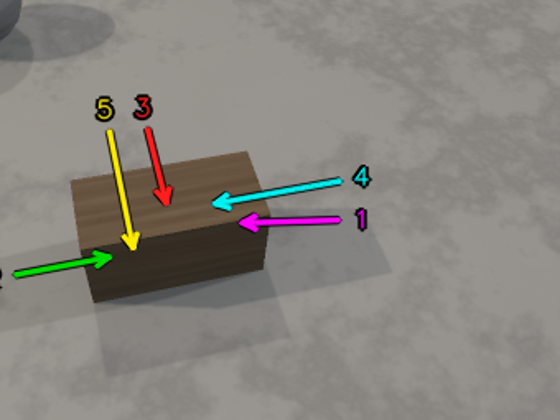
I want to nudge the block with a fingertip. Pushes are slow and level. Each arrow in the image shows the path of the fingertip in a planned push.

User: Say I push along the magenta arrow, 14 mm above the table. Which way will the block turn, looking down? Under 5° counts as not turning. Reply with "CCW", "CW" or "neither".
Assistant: neither
